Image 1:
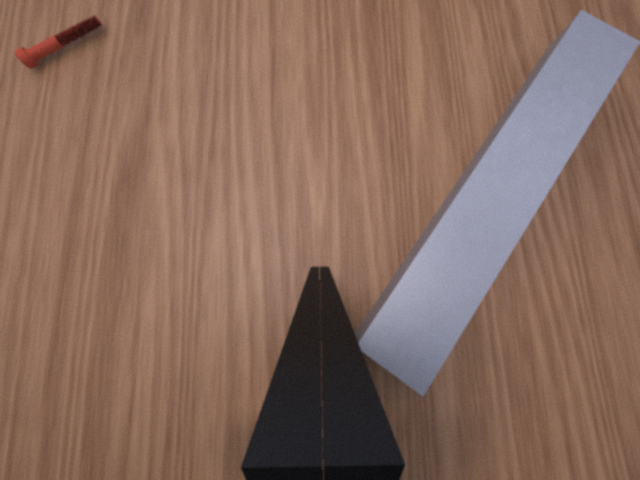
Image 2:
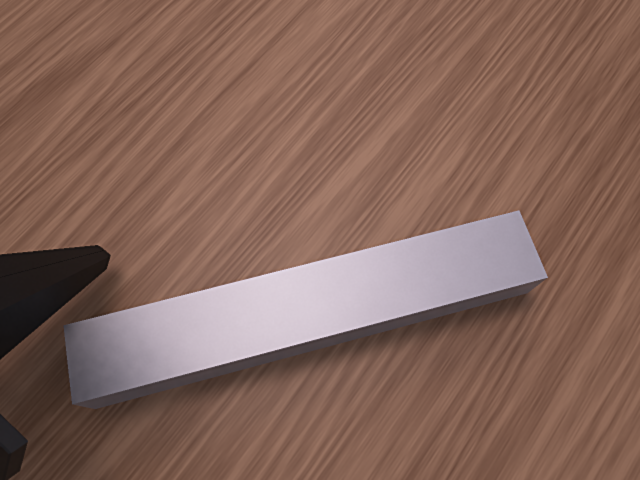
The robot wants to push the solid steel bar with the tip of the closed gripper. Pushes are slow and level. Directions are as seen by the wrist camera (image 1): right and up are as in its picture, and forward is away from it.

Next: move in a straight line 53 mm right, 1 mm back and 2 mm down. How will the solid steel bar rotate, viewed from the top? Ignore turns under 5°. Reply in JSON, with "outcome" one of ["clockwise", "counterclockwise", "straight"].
{"outcome": "counterclockwise"}
